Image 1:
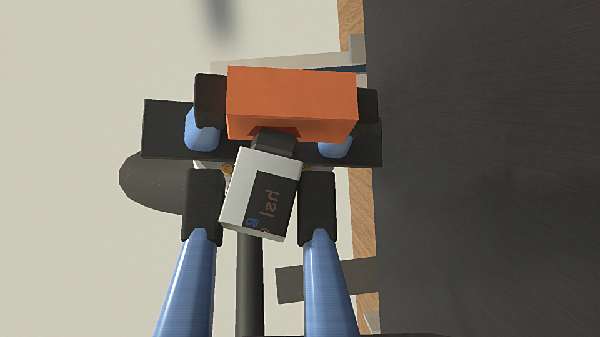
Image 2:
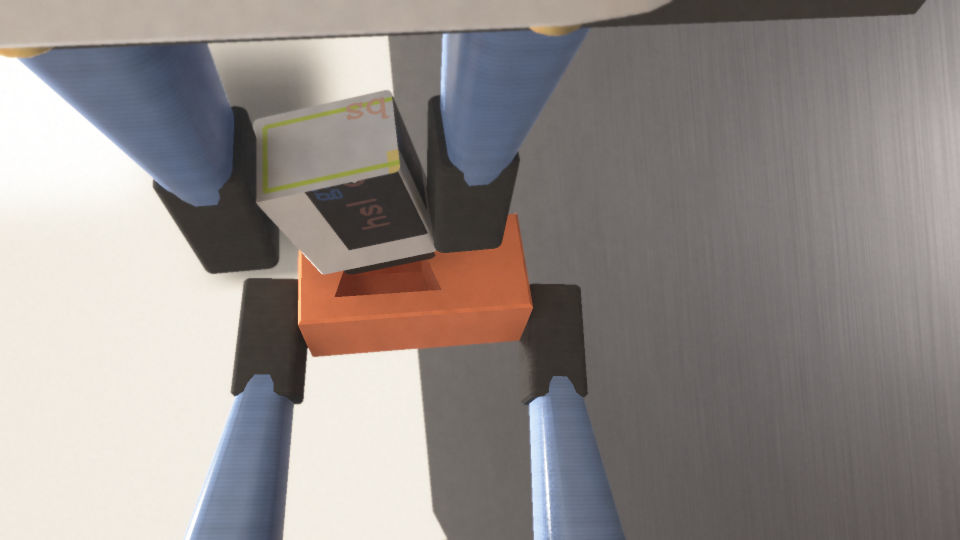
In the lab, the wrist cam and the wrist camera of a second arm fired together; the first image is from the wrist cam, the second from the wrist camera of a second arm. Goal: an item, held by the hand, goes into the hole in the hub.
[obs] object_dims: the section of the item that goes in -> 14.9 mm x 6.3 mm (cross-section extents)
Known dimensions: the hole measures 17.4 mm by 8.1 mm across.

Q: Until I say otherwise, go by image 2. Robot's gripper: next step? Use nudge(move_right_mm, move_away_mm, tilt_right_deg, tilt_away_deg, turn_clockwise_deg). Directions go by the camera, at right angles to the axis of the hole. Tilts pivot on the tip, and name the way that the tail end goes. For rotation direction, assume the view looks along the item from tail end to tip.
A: nudge(-1.0, -2.7, 14, 1, 2)
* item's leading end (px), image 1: [278, 134]
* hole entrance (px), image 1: [275, 131]
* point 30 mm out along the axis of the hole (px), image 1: [274, 229]
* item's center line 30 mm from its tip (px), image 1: [252, 231]
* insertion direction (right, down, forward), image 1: [-0.01, -0.95, 0.30]
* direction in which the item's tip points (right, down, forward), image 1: [0.23, -0.92, 0.31]
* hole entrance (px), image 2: [387, 271]
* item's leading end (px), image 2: [391, 251]
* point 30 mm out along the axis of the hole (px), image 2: [376, 162]
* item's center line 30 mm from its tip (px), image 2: [324, 145]
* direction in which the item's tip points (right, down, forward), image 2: [0.15, 0.41, 0.90]
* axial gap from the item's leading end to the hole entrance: 1.8 mm
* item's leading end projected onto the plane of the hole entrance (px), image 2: [391, 256]
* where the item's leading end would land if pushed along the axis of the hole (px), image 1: [278, 128]
